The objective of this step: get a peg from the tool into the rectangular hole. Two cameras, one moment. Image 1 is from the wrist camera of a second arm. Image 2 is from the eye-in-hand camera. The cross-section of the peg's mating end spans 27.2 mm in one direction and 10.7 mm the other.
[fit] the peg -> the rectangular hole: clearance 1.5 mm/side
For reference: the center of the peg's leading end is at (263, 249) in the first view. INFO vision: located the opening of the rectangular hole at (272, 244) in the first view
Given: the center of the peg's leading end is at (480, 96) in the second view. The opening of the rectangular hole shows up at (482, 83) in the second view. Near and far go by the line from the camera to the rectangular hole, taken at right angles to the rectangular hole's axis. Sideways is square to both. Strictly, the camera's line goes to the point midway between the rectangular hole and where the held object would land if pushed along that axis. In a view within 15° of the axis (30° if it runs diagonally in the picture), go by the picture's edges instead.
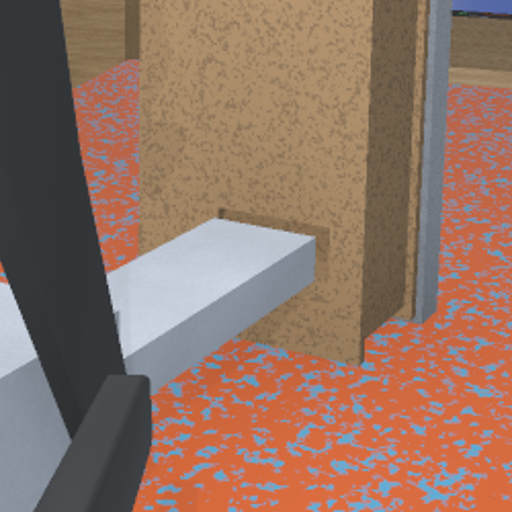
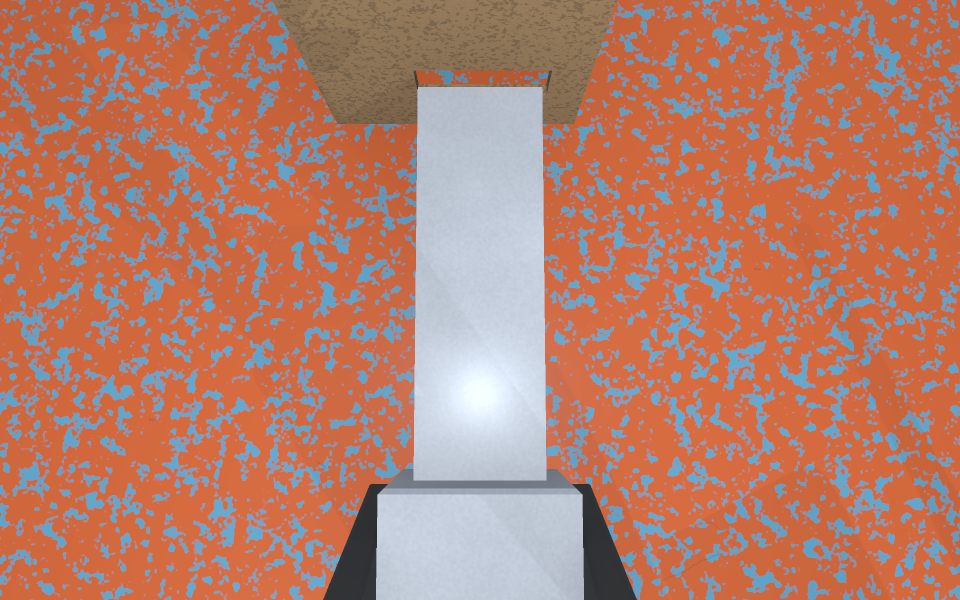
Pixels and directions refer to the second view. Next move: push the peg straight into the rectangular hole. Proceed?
Yes. It's lined up and straight, so guide it straight in.
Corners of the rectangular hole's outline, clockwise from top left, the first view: (217, 207), (329, 228), (328, 283), (216, 261)
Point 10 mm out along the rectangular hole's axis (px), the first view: (251, 257)
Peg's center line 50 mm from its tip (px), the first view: (142, 322)
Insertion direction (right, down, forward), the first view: [0.40, -0.16, 0.90]
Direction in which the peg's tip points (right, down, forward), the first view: [0.40, -0.16, 0.90]
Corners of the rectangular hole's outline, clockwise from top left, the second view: (413, 70), (552, 70), (546, 95), (418, 95)
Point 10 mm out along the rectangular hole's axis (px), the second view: (482, 126)
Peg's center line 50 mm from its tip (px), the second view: (480, 317)
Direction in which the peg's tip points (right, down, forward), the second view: [0.00, -0.99, 0.12]
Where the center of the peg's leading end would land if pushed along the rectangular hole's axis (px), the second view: (480, 83)
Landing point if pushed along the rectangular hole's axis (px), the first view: (269, 245)
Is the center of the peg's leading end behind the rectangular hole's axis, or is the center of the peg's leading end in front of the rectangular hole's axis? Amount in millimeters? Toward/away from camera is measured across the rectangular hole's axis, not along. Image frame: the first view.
Behind, 0.6 mm
